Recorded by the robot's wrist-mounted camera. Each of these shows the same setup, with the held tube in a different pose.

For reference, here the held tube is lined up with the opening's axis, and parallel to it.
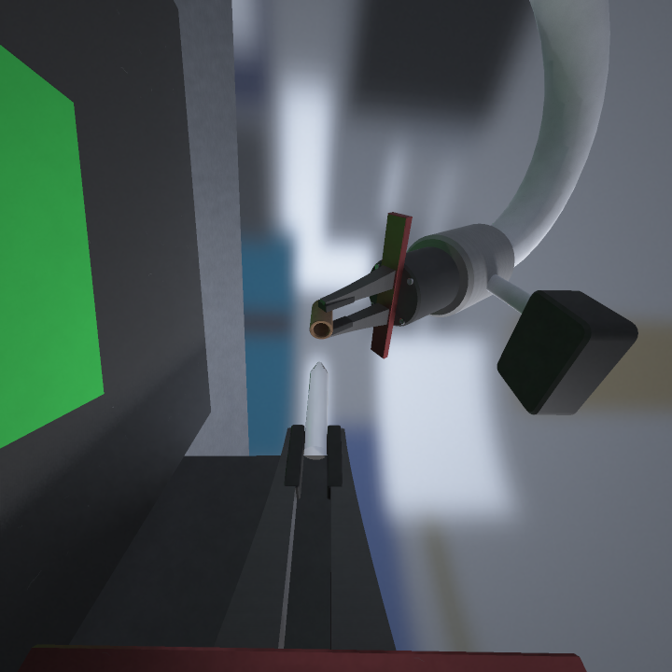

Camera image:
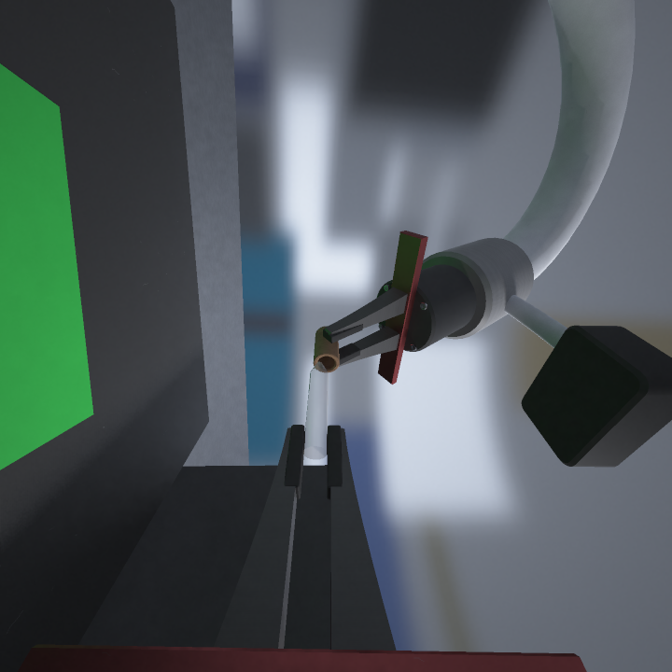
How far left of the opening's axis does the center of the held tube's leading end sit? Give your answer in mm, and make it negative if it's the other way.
3.8

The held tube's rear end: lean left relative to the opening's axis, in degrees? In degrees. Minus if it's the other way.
0

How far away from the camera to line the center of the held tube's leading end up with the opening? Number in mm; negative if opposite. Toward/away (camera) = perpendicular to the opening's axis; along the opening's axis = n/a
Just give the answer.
5.3

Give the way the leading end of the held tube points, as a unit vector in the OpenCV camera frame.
[0.01, -0.58, 0.81]

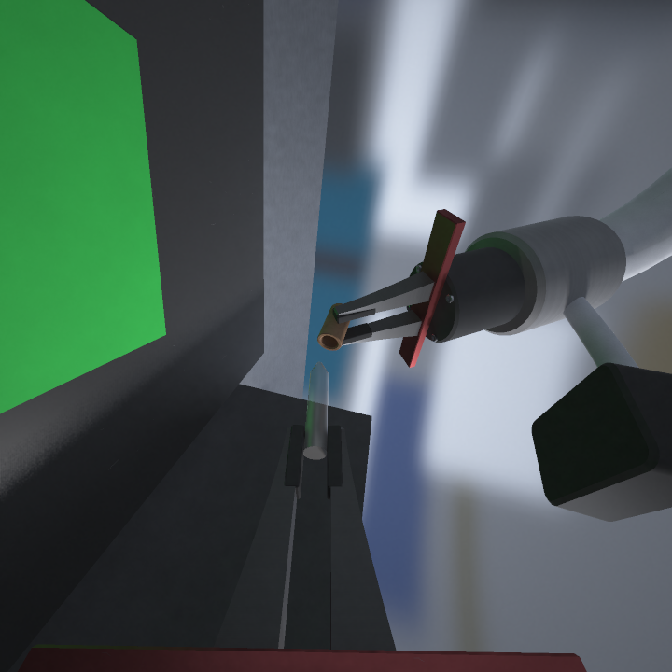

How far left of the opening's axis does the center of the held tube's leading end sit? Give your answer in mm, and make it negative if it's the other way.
0.6

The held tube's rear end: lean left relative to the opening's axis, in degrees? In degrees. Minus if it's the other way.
-13

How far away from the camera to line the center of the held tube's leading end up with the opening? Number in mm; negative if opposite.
2.0

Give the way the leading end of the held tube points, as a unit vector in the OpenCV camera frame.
[0.01, -0.58, 0.81]

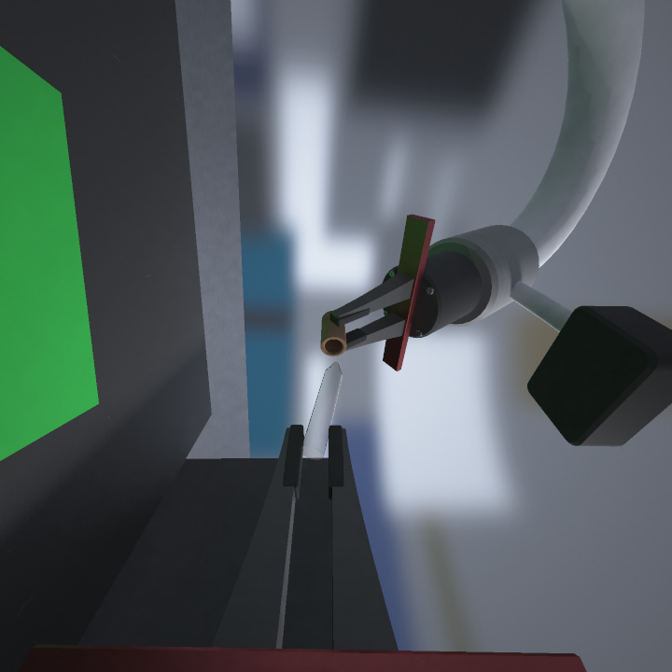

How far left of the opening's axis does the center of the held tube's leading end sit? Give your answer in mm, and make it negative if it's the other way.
-1.4

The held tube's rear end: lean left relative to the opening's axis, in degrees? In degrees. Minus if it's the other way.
11

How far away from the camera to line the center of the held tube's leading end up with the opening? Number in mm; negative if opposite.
-1.2

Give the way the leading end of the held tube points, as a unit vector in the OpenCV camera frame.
[0.21, -0.58, 0.79]

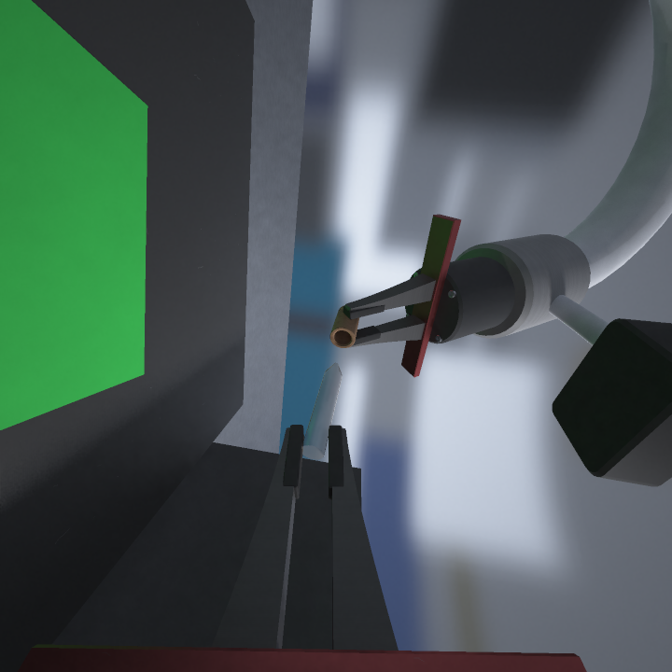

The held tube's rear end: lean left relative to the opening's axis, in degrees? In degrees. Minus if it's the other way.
0

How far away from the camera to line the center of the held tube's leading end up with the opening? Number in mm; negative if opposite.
-4.9

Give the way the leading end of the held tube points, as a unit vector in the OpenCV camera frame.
[0.21, -0.57, 0.80]

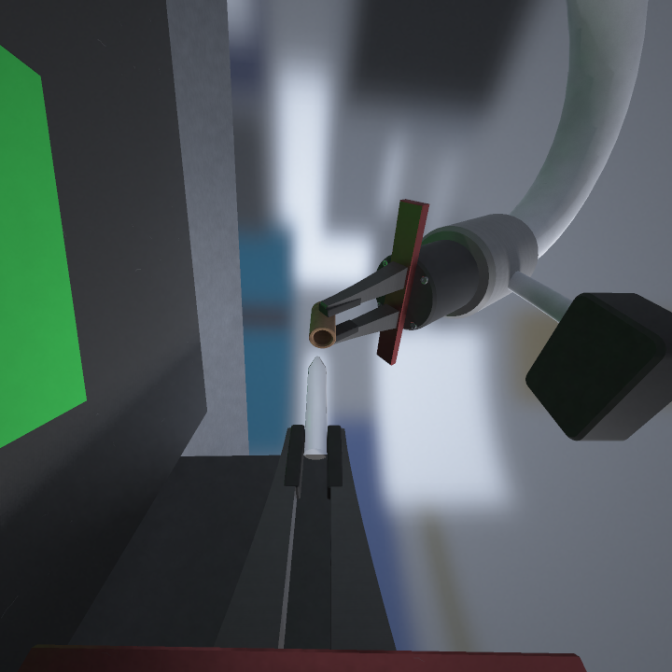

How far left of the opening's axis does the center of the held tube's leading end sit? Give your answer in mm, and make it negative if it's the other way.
2.3

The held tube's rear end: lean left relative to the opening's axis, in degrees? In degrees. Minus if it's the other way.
-1

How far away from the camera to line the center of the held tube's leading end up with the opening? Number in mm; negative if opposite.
-6.2

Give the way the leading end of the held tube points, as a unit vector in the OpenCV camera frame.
[-0.01, -0.66, 0.75]

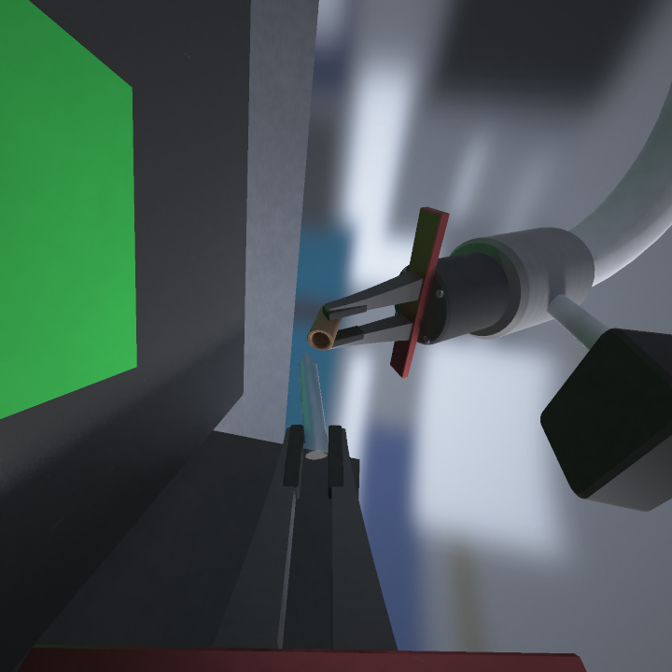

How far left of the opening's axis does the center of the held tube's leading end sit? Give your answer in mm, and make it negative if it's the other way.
4.2

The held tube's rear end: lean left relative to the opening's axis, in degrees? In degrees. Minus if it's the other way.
-23

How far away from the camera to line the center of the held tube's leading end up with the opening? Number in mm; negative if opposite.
-1.9

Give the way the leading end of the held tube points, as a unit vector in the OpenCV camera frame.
[-0.14, -0.71, 0.69]
